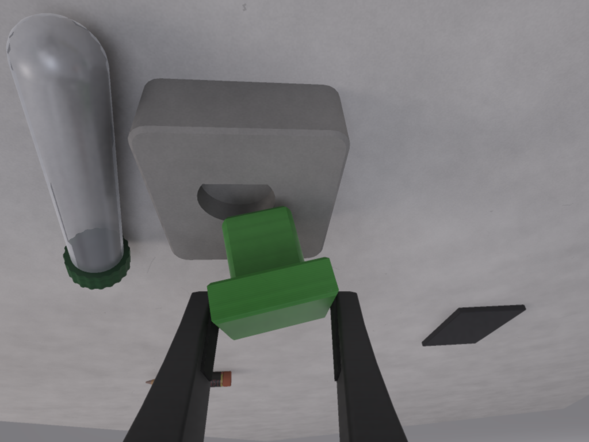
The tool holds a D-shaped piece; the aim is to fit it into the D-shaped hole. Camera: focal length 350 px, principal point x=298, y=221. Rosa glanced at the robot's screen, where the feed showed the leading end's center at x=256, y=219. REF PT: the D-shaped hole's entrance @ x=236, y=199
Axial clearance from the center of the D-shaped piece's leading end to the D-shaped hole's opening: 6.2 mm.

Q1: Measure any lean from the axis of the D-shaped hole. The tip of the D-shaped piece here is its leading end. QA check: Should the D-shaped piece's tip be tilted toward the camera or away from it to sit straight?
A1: The tip should be tilted 9° away from the camera.
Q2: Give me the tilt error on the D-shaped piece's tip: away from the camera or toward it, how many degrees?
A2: Toward the camera, 9°
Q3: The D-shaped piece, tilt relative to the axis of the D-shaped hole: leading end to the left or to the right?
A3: left
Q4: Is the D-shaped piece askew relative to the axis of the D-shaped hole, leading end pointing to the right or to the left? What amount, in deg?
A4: left, 11°
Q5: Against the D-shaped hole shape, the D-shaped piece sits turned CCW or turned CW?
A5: CCW
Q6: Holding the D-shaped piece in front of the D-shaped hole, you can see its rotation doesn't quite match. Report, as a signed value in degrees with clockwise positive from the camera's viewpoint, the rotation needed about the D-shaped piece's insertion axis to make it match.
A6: +5 degrees
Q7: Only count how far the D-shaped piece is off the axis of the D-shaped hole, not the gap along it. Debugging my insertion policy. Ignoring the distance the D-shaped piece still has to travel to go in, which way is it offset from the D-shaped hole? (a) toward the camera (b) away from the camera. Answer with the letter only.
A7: b
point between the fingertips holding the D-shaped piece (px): x=275, y=297
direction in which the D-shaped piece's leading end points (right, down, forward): [-0.24, -0.88, 0.41]
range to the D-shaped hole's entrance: 12.8 cm
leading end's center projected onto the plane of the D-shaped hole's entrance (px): x=256, y=205
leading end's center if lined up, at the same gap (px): x=236, y=213
